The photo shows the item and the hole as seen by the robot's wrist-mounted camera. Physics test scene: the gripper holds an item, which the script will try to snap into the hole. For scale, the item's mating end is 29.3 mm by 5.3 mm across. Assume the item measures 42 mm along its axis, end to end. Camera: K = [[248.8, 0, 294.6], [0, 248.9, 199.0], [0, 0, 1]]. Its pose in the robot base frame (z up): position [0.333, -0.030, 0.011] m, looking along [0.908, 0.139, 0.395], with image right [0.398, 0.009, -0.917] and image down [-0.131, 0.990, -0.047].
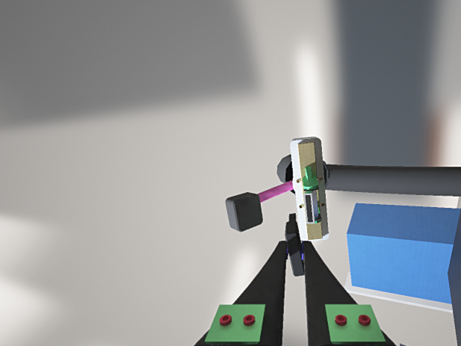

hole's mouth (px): x=309, y=208
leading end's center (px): x=295, y=228
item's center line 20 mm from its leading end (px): x=295, y=239
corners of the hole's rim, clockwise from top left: x=304, y=195, x=310, y=194, x=313, y=222, x=307, y=222
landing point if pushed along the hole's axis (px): x=310, y=205
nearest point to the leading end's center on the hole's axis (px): x=294, y=231
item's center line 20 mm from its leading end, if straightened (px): x=288, y=239
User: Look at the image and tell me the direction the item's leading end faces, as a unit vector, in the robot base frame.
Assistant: [0.90, -0.18, 0.39]
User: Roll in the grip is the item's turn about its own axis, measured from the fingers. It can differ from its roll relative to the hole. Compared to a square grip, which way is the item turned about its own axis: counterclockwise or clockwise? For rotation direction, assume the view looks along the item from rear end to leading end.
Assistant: counterclockwise
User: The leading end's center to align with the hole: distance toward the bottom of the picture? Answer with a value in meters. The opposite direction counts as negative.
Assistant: 0.003
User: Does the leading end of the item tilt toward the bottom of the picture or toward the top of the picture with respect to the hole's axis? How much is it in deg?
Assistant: 1° up
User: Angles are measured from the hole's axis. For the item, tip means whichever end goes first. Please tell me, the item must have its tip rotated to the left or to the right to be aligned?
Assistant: To the right.
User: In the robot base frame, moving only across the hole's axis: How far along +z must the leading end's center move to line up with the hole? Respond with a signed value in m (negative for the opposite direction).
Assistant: 0.001
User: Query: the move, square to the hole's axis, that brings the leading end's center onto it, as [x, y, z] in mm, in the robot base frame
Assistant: [0.3, 3.2, 1.2]
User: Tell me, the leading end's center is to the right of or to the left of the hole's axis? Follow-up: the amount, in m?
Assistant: 0.001 m right
